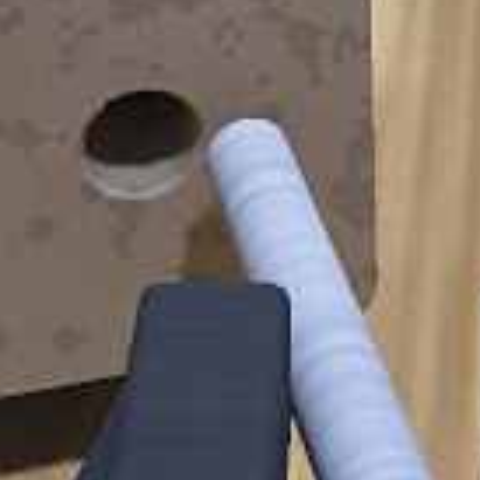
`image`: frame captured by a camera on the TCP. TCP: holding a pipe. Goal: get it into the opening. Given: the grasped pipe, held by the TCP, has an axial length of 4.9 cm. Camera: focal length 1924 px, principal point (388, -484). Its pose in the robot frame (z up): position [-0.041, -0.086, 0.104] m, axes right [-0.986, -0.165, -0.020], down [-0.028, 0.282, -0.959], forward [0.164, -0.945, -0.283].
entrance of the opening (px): (141, 144)
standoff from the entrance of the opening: 3.4 mm
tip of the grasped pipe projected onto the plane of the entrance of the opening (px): (238, 129)
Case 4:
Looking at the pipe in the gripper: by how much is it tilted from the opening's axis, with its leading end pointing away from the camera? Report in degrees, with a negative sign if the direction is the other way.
-1.5
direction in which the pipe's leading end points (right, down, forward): [-0.30, -0.28, 0.91]
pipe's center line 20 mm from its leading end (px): (319, 342)
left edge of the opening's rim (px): (86, 162)
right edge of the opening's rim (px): (196, 127)
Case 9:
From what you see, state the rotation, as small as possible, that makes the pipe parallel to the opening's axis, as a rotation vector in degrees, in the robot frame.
[1, 0, -3]
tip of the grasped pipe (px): (246, 156)
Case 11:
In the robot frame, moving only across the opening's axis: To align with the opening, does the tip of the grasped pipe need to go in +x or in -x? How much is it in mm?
6.5 mm +x
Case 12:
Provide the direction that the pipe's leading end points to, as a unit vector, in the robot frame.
[0.45, -0.89, 0.02]
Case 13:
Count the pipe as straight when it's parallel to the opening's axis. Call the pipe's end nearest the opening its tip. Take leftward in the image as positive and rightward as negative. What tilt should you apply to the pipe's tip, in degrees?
-2.8°
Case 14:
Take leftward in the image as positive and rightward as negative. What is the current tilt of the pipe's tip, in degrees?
2.8°
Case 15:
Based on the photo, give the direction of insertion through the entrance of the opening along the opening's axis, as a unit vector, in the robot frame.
[0.40, -0.92, 0.00]
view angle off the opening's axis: 34.4°
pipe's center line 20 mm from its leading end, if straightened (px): (302, 341)
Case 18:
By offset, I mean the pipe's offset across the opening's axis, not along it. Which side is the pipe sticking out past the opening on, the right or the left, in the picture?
right
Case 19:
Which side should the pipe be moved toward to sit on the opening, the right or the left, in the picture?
left
